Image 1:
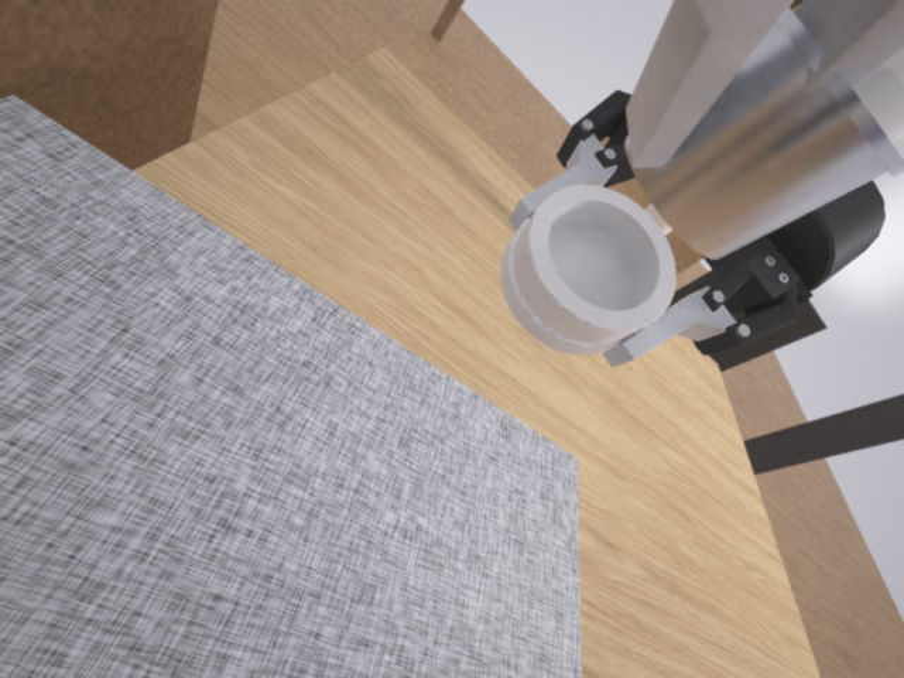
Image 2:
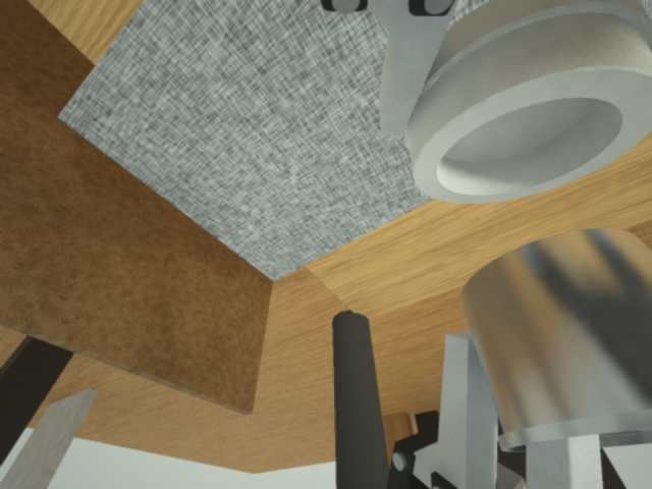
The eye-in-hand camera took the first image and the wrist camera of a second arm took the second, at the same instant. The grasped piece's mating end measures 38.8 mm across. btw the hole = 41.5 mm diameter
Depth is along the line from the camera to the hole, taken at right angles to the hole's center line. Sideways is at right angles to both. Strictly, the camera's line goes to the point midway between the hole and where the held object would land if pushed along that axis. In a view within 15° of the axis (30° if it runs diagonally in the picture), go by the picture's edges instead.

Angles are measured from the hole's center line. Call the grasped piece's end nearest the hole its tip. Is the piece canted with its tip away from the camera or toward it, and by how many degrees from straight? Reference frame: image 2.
Tip away from the camera, 16°
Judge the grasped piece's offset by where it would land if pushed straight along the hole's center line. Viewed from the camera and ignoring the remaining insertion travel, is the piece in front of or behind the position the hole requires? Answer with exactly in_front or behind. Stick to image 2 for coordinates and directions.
behind
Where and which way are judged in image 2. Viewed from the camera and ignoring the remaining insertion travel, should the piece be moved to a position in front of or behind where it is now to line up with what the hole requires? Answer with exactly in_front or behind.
in_front
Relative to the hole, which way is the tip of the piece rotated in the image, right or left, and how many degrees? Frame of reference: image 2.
Left, 15 degrees
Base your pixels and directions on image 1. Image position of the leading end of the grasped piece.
(676, 194)
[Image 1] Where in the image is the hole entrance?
(605, 253)
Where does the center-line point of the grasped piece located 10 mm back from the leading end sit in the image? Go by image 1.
(716, 165)
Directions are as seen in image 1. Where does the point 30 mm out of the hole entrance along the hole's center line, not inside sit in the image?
(670, 195)
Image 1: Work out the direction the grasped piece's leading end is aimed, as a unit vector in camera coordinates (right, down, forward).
[-0.53, 0.40, 0.74]
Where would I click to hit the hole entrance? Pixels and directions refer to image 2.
(517, 158)
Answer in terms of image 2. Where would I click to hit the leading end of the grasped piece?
(541, 281)
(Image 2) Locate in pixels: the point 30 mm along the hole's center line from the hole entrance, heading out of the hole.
(541, 264)
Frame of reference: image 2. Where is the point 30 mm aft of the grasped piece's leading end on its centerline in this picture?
(625, 420)
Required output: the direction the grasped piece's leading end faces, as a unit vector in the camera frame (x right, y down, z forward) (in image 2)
[-0.04, -0.78, 0.63]
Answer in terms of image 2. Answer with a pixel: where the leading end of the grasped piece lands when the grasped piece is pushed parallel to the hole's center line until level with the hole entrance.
(515, 165)
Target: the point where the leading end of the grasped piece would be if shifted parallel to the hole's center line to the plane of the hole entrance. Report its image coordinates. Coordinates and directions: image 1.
(601, 259)
